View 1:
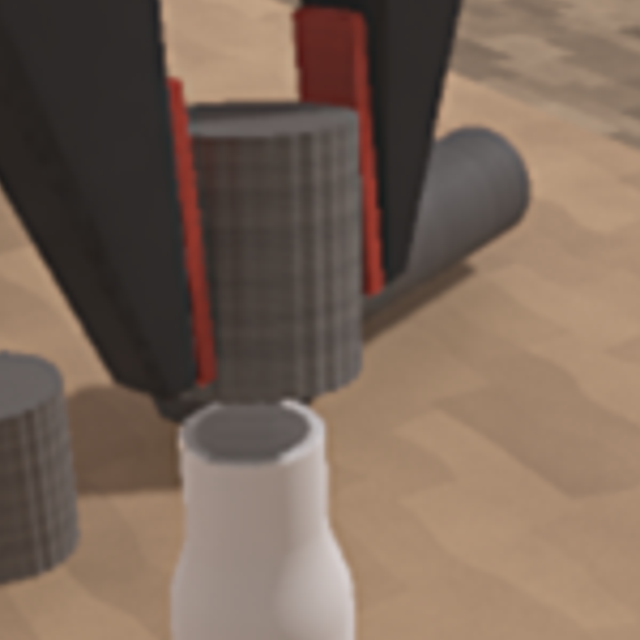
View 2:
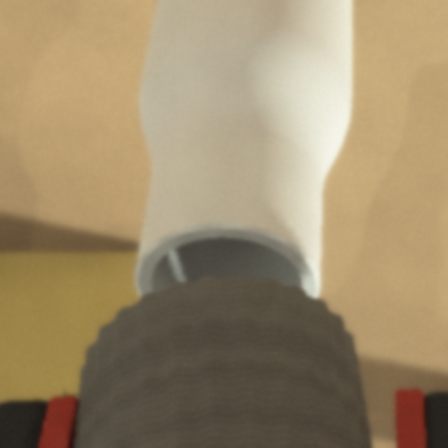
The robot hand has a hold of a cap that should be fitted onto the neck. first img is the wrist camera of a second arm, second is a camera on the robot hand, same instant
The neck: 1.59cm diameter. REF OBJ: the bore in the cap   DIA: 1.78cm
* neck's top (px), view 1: [251, 429]
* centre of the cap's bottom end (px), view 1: [257, 371]
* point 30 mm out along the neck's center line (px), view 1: [236, 172]
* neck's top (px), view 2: [227, 286]
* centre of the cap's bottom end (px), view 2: [221, 373]
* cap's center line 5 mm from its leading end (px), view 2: [223, 425]
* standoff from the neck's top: 7.6 mm
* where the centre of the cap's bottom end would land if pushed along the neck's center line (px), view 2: [228, 296]
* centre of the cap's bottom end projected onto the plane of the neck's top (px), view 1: [260, 433]

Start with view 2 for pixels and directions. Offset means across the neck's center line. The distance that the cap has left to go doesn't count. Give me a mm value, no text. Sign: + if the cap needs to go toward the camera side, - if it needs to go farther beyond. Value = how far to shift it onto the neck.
1.3

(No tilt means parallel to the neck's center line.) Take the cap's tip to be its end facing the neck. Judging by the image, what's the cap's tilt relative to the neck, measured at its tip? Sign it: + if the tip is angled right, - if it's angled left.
-7°

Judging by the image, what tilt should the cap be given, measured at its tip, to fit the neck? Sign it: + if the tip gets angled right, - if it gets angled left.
7°

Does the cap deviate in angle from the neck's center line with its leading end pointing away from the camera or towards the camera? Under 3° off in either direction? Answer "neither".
away

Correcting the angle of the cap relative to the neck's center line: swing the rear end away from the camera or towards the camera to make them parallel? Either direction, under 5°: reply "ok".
away
